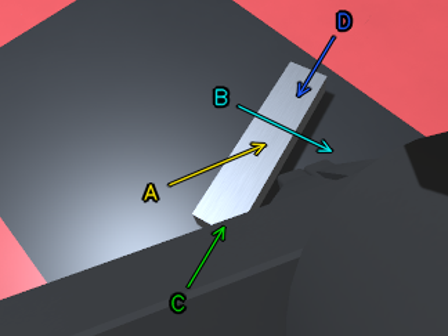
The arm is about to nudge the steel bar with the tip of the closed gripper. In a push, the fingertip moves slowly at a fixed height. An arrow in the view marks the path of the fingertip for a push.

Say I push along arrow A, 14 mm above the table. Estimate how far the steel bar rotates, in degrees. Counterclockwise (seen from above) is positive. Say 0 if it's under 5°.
24
